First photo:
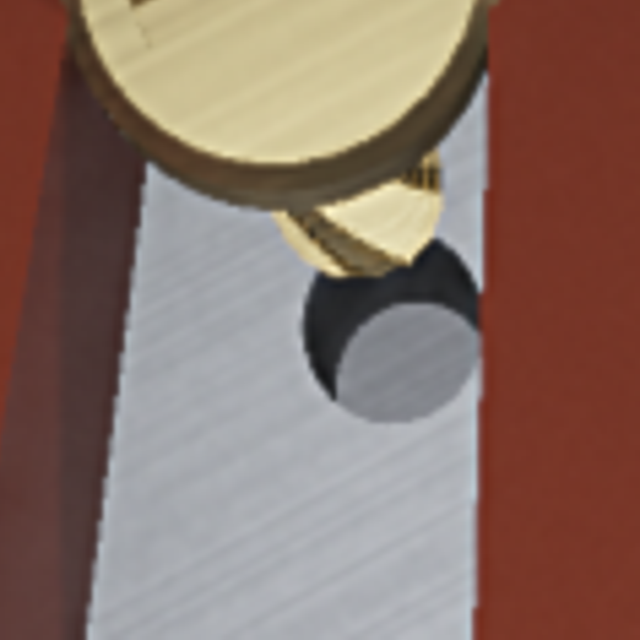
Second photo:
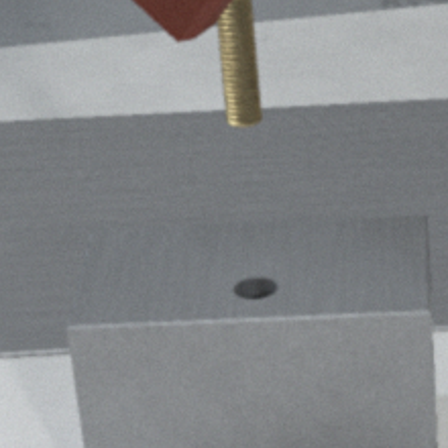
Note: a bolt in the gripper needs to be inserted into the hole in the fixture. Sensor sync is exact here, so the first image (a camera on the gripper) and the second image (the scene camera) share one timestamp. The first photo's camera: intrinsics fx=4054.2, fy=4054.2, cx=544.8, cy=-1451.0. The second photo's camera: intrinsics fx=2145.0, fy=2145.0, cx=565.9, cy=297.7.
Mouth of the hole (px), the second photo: x=255, y=288
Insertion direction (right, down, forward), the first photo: [0.01, 0.50, 0.87]
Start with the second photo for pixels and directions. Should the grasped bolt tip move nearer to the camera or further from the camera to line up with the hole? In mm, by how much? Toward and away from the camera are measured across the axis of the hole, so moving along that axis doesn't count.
0.5 mm further
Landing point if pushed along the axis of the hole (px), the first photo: x=395, y=300
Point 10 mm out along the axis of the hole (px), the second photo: x=250, y=236
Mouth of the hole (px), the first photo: x=393, y=324
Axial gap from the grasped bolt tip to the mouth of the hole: 31.7 mm
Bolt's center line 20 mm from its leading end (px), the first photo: x=325, y=89
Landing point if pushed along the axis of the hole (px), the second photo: x=259, y=289
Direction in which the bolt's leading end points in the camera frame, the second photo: [0.01, 0.86, 0.50]
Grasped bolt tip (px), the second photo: x=244, y=120
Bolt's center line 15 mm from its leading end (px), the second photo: x=236, y=34
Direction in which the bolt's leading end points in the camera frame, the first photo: [0.01, 0.50, 0.87]
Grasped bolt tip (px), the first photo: x=358, y=187
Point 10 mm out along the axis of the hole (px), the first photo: x=382, y=293
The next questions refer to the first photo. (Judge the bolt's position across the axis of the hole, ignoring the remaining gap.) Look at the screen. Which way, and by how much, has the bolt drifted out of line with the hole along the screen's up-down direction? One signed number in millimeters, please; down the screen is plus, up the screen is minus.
-0.9 mm
